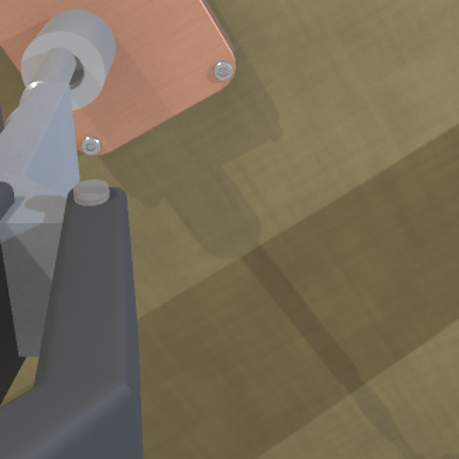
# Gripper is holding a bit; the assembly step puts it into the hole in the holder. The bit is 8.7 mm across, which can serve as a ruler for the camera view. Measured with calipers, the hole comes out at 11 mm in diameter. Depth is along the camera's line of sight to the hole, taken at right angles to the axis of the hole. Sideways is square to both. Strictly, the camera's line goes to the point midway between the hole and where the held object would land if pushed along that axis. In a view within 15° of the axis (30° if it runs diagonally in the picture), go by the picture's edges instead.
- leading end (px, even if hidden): (60, 62)
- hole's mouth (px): (63, 71)
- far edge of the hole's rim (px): (53, 87)
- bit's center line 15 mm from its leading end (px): (53, 76)
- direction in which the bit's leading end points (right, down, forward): [-0.13, -0.34, 0.93]
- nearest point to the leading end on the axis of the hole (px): (61, 74)
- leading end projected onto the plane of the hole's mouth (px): (61, 59)
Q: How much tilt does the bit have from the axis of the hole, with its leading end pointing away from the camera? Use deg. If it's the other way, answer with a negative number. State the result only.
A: 3
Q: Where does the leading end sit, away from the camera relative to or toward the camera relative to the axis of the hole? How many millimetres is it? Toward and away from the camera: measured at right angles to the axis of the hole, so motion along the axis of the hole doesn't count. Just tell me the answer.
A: toward, 3 mm
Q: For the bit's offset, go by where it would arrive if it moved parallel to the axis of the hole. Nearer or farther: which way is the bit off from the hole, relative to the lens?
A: Nearer
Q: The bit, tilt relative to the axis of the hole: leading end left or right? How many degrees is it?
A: left, 2°
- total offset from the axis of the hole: 3 mm
